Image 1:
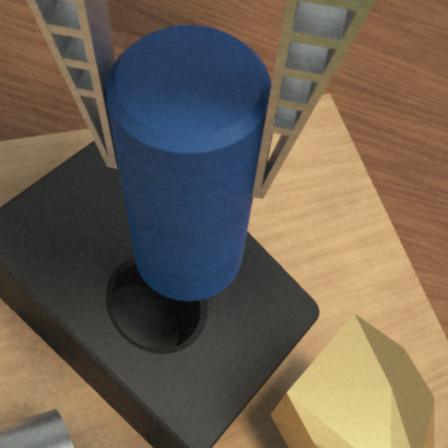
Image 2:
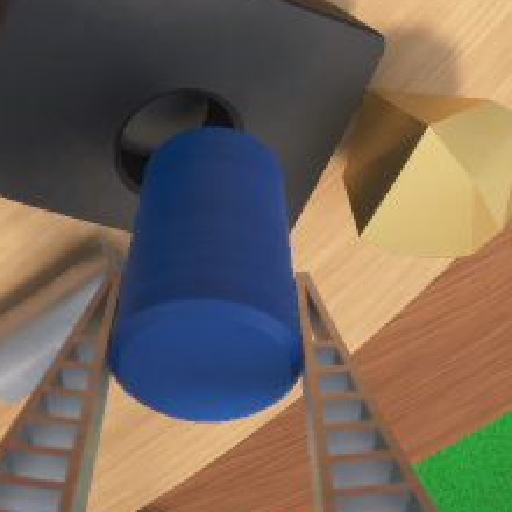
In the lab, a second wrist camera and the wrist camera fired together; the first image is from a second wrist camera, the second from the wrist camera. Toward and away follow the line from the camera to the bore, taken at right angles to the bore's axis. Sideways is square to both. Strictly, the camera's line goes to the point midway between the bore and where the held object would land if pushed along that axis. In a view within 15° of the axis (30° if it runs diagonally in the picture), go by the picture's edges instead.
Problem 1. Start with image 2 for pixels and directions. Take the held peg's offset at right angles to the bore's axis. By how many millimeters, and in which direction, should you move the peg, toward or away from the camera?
5 mm away from the camera

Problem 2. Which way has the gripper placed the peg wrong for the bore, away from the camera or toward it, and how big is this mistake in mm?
Toward the camera, 5 mm.

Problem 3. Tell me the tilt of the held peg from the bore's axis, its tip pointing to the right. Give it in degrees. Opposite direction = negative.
+18
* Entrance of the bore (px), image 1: (158, 302)
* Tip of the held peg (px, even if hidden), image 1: (188, 256)
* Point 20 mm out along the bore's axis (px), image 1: (178, 279)
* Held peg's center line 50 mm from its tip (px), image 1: (188, 127)
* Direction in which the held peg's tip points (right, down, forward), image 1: [0.00, 0.35, 0.94]
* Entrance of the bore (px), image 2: (180, 148)
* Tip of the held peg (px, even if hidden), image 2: (213, 179)
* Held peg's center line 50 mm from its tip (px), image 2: (206, 325)
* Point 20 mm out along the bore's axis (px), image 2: (206, 187)
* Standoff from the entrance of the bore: 25 mm
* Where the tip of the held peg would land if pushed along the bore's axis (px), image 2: (180, 131)
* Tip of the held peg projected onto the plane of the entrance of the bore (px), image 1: (162, 288)

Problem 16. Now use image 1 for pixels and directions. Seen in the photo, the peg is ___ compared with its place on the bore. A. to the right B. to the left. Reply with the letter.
A
